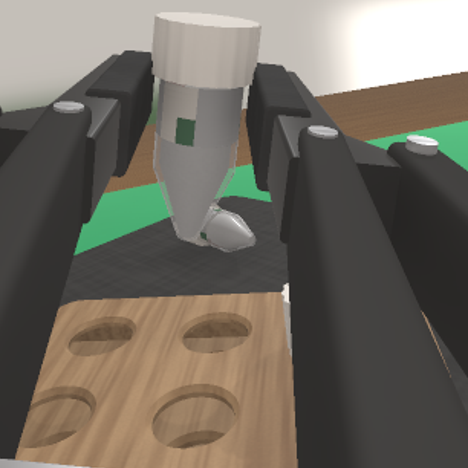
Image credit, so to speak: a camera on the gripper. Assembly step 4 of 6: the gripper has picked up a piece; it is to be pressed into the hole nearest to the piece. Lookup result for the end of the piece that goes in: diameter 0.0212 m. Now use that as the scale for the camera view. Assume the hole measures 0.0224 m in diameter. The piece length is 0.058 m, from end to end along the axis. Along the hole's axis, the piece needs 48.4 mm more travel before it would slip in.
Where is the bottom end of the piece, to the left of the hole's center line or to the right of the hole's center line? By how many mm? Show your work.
Lower end at (187, 236), hole at (192, 413)
Gap along the axis ≈ 48.4 mm
Pushed straight in, it lands at (209, 413)
Its miss has a component of 16.5 px to the right
Scale that way ≈ 3.75 px/mm
Offset = 16.5 / 3.75 = 4.4 mm
So: 4.4 mm right
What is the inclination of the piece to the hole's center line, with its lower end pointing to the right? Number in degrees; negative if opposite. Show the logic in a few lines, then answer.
Lower end at (187, 236)
50 mm back along its center line: (205, 50)
If it were straight, that would be at (163, 48)
The difference has a component of 39.3 px to the right
At about 3.92 px/mm, that's 39.3 / 3.92 = 10.0 mm
Its back end leans asin(10.0 / 50) = 12° that way, so its lower end points to the left
So: -12
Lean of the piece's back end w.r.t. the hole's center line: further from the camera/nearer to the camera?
nearer
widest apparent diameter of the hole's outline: 84 px
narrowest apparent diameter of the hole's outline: 55 px
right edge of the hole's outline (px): (233, 406)
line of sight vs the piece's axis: 63°
